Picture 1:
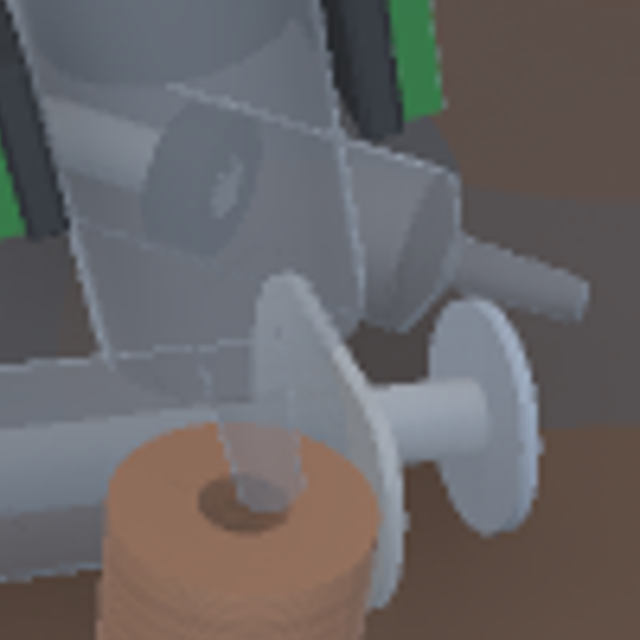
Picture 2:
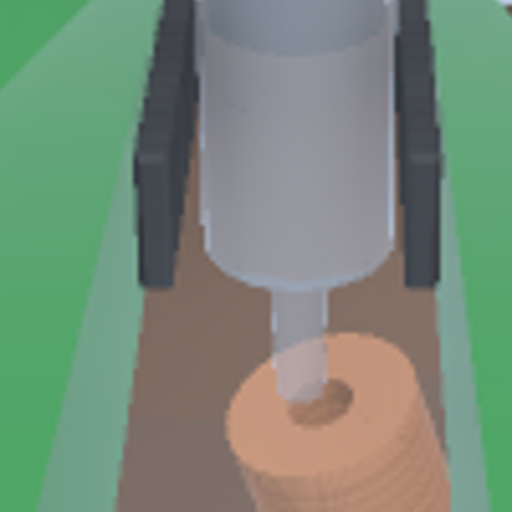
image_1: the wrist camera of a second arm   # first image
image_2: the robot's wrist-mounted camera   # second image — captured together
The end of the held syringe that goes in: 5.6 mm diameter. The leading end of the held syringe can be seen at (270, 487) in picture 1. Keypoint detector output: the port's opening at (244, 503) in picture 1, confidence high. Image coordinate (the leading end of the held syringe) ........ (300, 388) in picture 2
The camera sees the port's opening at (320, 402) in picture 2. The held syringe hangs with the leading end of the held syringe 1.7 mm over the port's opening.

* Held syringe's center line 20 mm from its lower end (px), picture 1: (222, 264)
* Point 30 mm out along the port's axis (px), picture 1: (287, 112)
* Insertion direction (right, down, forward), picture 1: [-0.11, 0.90, 0.43]
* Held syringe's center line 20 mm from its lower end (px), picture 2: (298, 207)
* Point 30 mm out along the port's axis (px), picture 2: (224, 152)
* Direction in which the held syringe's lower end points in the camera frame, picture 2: [0.01, 0.91, 0.41]
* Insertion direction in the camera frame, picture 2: [0.28, 0.84, 0.47]
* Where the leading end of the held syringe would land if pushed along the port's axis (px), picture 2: (305, 401)
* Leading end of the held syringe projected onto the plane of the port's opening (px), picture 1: (268, 507)

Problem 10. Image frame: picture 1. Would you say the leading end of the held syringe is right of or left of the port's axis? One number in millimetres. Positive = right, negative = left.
+1.7

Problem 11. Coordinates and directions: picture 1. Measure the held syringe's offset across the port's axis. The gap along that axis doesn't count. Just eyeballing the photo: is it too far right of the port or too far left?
It's too far right.

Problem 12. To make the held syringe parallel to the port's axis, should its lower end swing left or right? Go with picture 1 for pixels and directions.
Left

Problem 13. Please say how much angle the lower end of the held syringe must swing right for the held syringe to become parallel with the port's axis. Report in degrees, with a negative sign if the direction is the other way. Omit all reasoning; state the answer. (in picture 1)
-13.3

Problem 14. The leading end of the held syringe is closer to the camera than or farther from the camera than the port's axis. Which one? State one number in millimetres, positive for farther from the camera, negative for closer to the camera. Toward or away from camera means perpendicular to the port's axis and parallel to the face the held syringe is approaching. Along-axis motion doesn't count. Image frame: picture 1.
-0.1

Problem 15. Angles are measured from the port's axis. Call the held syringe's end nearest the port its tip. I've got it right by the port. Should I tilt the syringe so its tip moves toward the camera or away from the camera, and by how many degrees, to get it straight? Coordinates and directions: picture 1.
Tip toward the camera, 10.3°

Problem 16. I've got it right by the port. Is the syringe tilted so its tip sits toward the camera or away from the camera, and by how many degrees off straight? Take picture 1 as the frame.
Tip away from the camera, 10.3°
